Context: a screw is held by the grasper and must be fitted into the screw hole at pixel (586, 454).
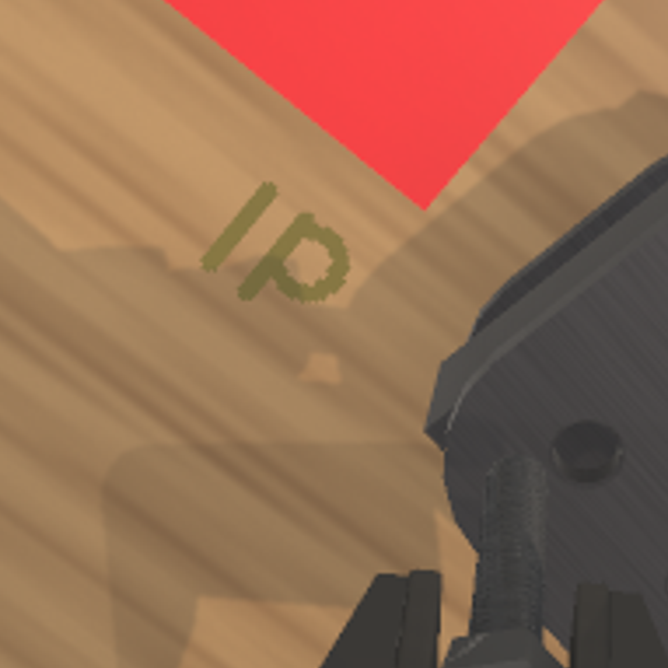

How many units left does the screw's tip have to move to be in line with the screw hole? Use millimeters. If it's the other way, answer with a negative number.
-6.9
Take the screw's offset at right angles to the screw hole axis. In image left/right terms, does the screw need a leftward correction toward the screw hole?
No
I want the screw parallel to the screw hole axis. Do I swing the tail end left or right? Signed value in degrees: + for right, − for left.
0
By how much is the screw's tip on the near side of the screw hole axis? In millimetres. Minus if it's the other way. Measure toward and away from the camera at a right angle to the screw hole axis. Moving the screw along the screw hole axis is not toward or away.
+0.6
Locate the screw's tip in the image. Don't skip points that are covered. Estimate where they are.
(517, 481)
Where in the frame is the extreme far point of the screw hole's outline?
(586, 484)
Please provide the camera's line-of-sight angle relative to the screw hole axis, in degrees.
24°
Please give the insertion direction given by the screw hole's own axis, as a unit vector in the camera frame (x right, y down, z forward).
[0.02, -0.25, 0.97]
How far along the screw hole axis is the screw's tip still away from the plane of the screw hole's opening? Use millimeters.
7.9 mm
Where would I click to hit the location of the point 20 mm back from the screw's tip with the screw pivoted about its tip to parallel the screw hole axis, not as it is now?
(509, 586)
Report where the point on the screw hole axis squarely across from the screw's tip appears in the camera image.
(588, 488)
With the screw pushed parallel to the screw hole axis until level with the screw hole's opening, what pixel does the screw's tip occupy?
(519, 447)
